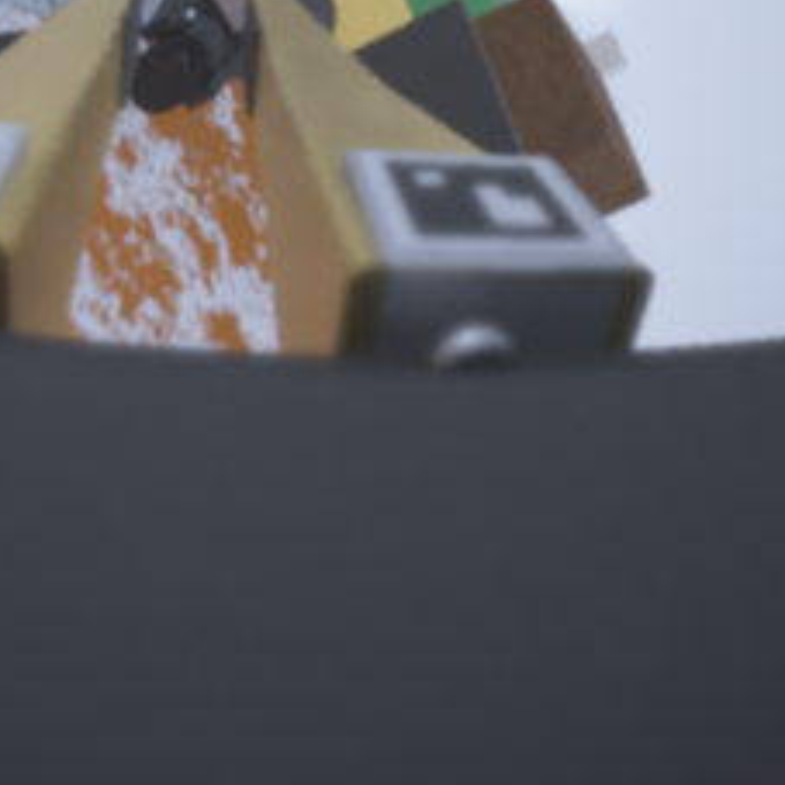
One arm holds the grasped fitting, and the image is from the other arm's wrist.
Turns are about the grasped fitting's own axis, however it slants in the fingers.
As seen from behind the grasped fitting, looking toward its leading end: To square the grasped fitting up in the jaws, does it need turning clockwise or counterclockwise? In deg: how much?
Counterclockwise, 15 degrees
